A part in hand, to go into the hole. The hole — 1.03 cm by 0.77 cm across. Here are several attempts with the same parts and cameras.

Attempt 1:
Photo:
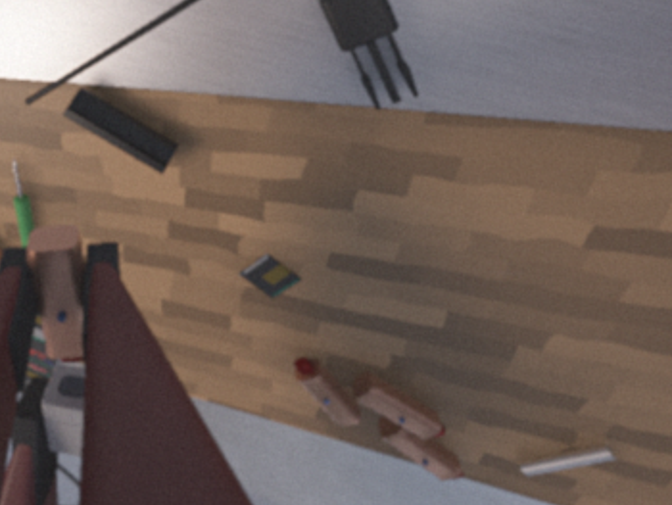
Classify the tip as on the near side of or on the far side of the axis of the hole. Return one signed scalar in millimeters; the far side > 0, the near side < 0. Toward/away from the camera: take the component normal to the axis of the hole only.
3

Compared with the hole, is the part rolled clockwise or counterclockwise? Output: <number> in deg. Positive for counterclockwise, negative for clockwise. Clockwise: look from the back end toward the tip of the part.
13.4
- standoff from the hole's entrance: 10 mm

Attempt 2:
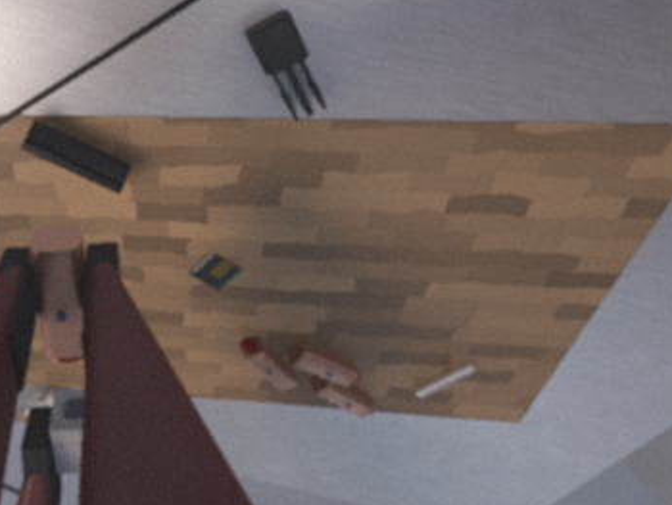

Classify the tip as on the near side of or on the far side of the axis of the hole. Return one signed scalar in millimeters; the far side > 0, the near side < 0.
0

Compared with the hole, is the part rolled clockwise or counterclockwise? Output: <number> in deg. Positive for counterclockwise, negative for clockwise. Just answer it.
0.0
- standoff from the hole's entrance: 27 mm

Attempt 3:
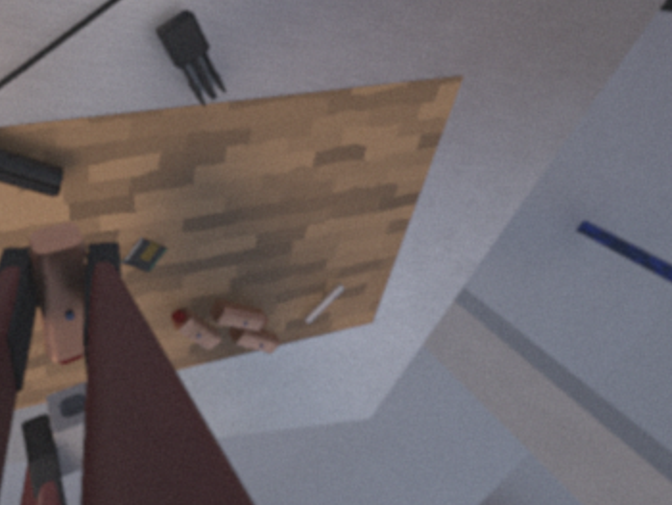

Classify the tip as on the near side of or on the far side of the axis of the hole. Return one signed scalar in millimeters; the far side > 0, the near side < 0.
-3

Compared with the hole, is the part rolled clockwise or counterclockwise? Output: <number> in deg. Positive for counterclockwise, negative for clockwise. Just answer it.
0.0
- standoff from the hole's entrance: 28 mm

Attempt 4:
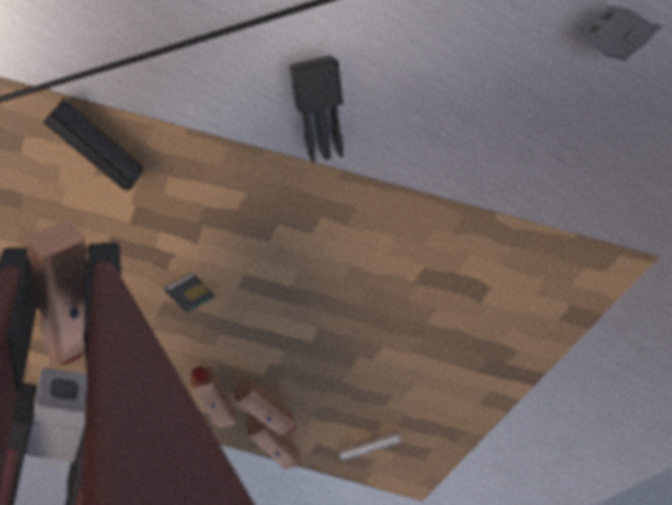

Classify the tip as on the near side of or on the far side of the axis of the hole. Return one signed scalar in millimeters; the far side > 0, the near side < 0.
1

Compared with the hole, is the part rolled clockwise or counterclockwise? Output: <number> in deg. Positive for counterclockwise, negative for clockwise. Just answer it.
31.4
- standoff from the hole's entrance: 15 mm
